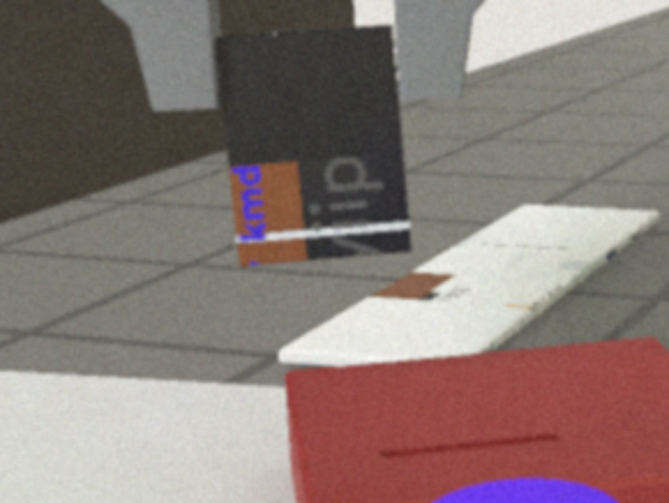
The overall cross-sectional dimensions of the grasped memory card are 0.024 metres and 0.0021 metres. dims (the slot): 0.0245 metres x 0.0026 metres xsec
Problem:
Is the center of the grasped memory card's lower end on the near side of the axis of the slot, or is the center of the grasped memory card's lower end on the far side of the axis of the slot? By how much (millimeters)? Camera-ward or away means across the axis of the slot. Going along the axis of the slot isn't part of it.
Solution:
far side, 12.8 mm

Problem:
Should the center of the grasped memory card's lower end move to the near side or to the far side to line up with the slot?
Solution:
near side

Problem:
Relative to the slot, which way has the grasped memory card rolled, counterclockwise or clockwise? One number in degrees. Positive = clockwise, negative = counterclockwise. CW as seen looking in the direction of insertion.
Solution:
6

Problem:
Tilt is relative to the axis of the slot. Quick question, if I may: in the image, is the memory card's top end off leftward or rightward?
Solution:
It is off 2° leftward.

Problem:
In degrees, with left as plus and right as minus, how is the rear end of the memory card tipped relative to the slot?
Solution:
+2°

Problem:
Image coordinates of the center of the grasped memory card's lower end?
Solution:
(326, 257)

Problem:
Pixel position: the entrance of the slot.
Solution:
(470, 445)

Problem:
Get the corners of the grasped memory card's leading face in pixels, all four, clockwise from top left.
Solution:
(240, 263), (411, 249), (411, 252), (239, 267)

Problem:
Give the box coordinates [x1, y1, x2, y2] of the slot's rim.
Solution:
[380, 433, 559, 458]

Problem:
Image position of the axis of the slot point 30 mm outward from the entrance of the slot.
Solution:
(461, 233)

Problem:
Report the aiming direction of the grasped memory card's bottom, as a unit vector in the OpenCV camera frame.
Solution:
[0.06, 0.98, 0.20]

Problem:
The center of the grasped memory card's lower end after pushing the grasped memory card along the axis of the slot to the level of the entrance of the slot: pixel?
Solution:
(336, 423)
